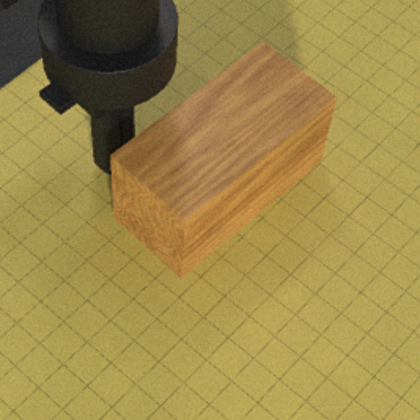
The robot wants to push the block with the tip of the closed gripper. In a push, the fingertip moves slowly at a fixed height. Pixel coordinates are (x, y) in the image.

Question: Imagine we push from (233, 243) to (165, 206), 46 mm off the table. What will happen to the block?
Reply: It slides, and turns clockwise by about 25° (seen from above).

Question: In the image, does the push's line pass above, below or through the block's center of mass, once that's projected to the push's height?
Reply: Below it

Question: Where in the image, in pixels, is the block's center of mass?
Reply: (222, 158)
